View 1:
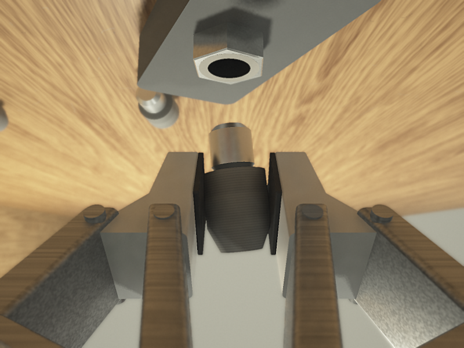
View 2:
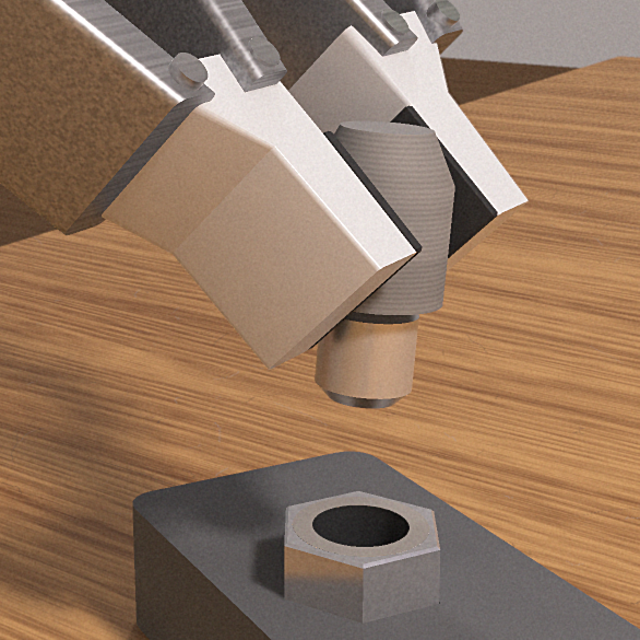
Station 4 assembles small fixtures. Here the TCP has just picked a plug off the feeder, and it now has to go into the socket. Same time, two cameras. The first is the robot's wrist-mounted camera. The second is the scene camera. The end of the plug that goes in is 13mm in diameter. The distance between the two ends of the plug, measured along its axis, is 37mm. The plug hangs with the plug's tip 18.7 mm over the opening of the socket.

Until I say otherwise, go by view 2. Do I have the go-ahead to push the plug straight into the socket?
No. Swing the plug's tail end 5° left and 4° toward the camera, pivoting on its tip. Then push it straight in.
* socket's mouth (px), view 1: [229, 68]
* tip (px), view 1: [229, 126]
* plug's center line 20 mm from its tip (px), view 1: [235, 192]
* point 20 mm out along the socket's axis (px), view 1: [229, 130]
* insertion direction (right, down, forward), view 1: [0.00, -0.98, 0.18]
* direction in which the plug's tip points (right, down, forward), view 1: [-0.10, -0.98, 0.14]
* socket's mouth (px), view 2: [360, 525]
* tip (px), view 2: [361, 397]
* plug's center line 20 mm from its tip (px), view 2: [375, 252]
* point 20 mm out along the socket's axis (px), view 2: [361, 389]
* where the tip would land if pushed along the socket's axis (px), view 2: [360, 525]
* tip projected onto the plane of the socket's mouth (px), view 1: [229, 68]
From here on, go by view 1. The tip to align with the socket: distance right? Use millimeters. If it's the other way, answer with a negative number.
0
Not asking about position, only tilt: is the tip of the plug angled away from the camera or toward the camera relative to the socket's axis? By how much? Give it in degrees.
toward, 2°
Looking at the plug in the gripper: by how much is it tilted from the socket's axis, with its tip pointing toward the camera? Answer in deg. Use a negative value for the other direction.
2
